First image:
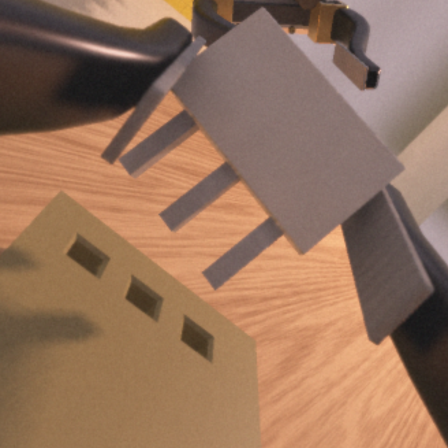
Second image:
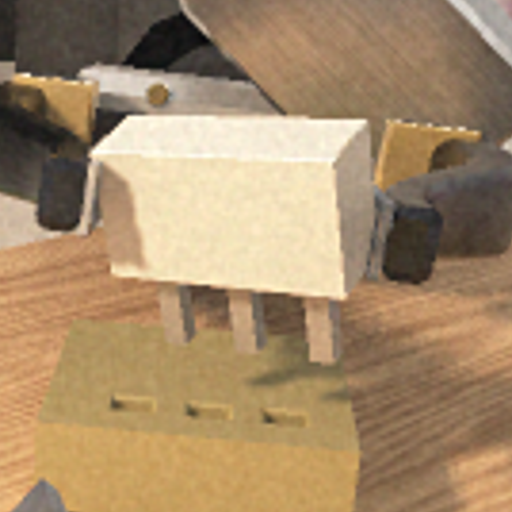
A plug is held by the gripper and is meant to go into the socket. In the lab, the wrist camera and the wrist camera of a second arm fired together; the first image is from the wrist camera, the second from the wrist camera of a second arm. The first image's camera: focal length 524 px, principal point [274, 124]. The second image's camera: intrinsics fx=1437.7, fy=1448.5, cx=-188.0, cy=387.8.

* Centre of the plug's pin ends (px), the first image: [166, 223]
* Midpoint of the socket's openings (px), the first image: [144, 297]
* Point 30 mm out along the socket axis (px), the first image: [263, 172]
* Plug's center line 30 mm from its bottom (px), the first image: [302, 115]
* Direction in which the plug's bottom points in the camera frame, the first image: [-0.78, 0.61, -0.15]
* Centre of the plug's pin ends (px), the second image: [251, 346]
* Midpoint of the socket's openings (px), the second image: [208, 410]
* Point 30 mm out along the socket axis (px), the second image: [226, 228]
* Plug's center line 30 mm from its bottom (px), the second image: [228, 173]
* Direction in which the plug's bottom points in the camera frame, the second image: [0.26, 0.83, 0.49]
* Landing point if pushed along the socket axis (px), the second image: [244, 418]
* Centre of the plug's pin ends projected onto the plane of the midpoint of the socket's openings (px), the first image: [121, 272]
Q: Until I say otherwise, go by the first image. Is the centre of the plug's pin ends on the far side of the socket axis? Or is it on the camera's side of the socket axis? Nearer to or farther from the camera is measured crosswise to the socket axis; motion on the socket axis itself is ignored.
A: Far side
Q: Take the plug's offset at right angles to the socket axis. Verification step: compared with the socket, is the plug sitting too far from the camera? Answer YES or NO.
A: YES
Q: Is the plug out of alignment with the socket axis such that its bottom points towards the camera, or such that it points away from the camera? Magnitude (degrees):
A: Towards, 16°
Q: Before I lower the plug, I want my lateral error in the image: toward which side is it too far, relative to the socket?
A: The left.
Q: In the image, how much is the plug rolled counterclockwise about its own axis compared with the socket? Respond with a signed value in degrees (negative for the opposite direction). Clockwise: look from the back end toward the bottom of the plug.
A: -24
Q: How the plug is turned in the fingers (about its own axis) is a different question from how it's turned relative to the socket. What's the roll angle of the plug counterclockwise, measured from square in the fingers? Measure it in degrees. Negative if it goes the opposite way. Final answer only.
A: -21
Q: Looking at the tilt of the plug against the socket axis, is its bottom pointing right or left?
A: Left
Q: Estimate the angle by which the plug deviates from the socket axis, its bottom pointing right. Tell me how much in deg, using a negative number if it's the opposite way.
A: -8
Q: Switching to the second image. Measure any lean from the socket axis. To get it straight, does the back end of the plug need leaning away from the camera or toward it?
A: Away from the camera
